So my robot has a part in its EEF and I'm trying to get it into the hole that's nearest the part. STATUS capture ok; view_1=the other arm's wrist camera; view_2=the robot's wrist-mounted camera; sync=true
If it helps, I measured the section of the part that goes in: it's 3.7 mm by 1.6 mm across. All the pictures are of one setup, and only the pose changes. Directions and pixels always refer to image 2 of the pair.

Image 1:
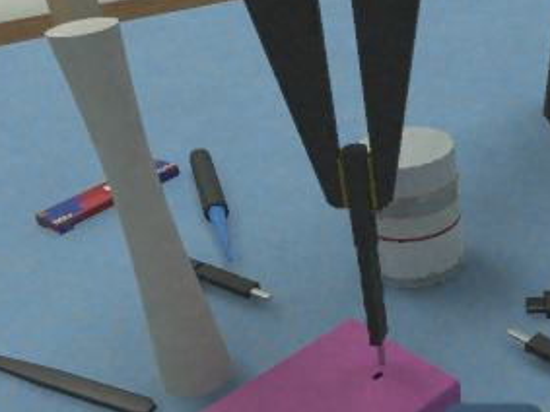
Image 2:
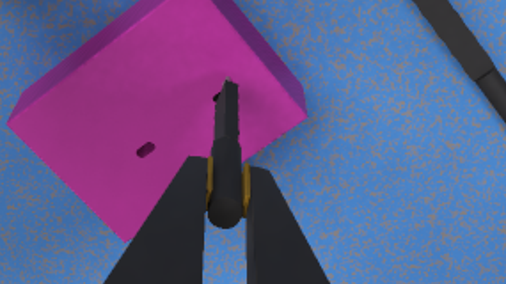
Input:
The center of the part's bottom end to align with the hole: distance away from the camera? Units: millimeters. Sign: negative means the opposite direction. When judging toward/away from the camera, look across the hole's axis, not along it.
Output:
4.8
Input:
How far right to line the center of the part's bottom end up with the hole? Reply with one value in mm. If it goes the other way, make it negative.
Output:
-1.8
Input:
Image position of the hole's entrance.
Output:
(219, 96)
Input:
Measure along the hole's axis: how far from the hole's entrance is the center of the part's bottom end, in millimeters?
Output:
0.4 mm

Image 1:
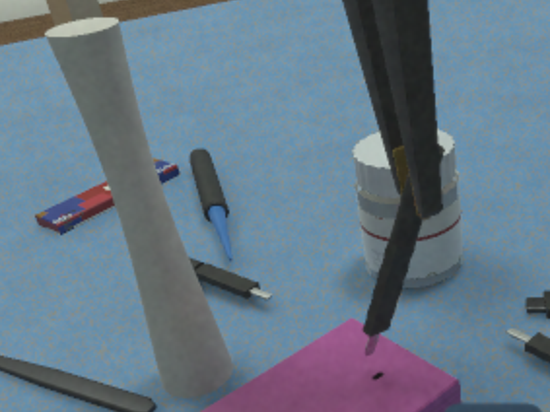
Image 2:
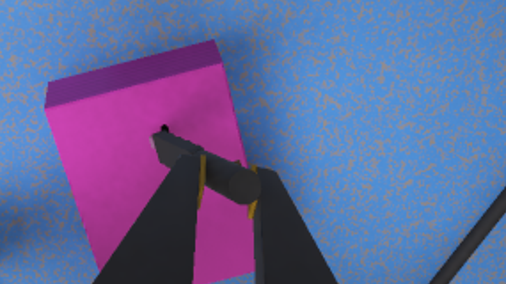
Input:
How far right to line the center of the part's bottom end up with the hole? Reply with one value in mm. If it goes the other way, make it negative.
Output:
3.9
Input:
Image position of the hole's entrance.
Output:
(165, 131)
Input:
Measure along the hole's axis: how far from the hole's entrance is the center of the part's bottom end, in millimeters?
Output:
6.1 mm
